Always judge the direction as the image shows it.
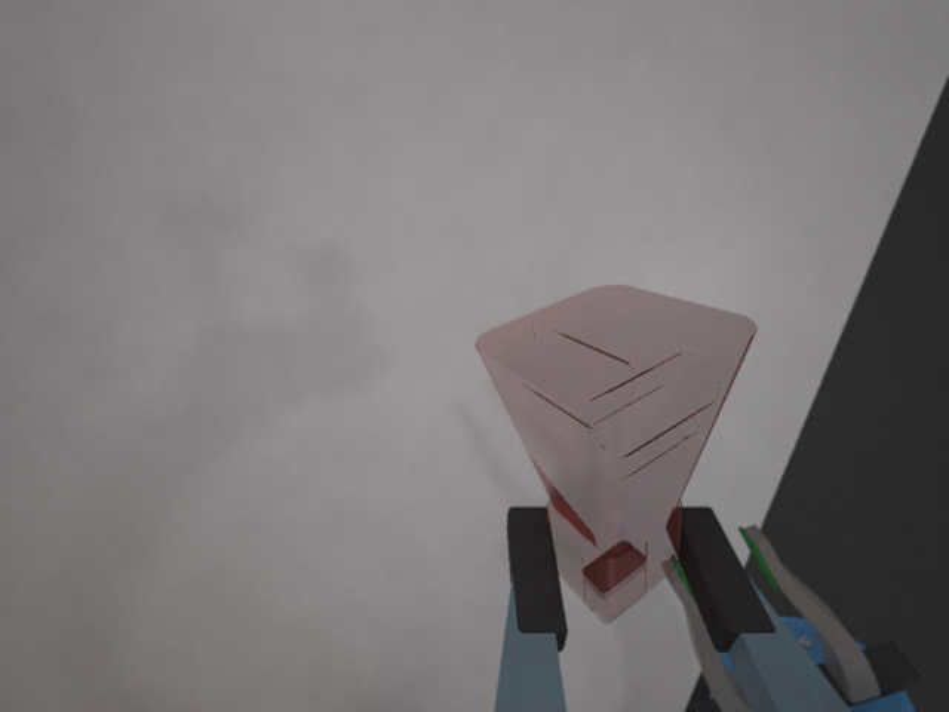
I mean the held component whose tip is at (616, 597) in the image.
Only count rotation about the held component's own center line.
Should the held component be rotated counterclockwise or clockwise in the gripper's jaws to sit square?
clockwise
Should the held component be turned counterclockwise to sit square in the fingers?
no
